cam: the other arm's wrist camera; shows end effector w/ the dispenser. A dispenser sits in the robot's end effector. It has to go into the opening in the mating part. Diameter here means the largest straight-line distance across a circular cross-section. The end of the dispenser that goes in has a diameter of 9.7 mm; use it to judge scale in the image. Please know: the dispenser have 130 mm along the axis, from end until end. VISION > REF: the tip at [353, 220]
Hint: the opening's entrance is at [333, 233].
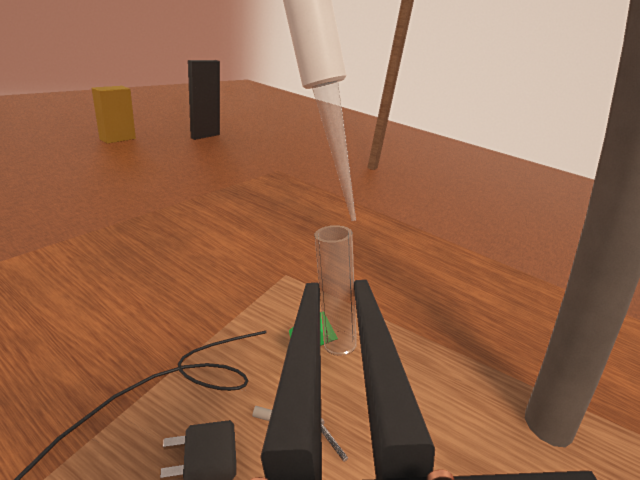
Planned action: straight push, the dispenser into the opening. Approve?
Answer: Not yet. Tilt the dispenser's rear end 9° to the right and 9° nearer to the camera, pivoting on its tip. Move the dispenser 8.1 mm to the left and 9.6 mm nearer to the camera. Then slide it straight in.
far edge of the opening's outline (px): [333, 227]
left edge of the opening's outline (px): [318, 234]
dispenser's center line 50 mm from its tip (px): [326, 89]
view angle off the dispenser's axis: 75°
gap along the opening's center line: 0.8 mm
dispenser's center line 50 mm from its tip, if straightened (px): [348, 86]
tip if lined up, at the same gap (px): [333, 231]
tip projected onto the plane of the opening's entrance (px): [353, 221]
